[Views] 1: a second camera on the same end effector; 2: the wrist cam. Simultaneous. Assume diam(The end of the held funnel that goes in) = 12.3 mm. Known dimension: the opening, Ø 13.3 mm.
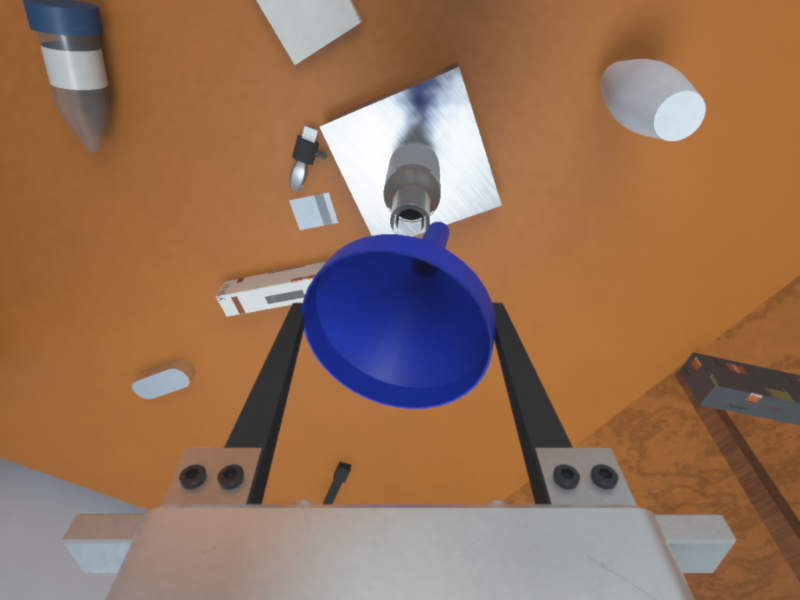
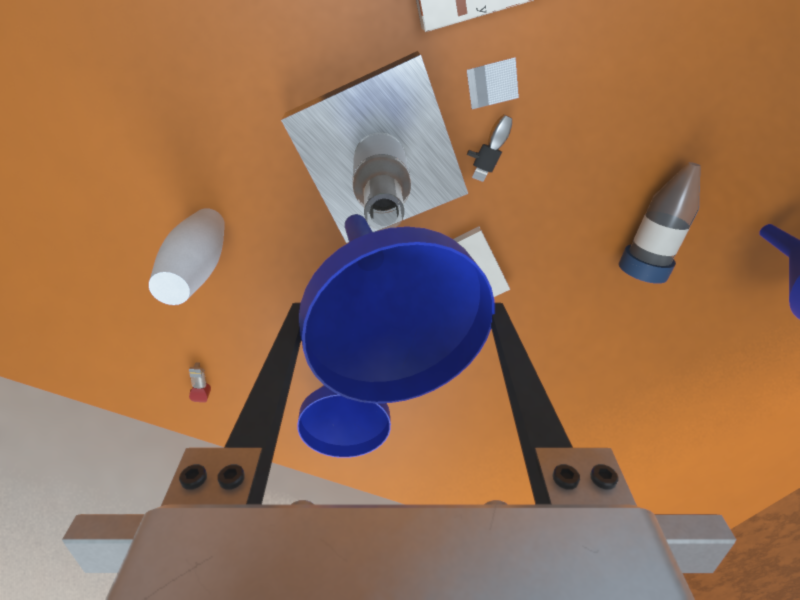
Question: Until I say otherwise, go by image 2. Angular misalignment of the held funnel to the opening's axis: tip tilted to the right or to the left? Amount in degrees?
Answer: left, 11 deg
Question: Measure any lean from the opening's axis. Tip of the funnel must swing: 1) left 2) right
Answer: 2
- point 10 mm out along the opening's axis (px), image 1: (409, 232)
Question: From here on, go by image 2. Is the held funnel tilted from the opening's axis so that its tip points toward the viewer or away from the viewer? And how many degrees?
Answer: 0 deg
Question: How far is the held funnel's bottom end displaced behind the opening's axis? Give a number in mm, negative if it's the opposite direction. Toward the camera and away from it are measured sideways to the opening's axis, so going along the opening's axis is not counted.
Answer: 0.8
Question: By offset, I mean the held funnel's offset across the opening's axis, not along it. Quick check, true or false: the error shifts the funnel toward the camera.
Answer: False
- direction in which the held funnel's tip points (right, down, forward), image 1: [0.25, -0.55, 0.80]
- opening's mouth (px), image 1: (409, 222)
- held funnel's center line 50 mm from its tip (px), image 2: (381, 284)
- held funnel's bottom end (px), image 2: (355, 224)
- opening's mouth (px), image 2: (384, 212)
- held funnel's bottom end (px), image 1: (438, 231)
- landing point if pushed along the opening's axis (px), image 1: (438, 221)
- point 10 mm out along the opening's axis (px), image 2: (385, 222)
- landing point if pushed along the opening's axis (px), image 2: (355, 214)
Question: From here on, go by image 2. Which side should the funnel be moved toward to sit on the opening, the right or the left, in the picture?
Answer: right
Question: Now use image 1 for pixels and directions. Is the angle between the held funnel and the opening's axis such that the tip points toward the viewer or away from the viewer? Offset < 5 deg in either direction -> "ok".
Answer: ok
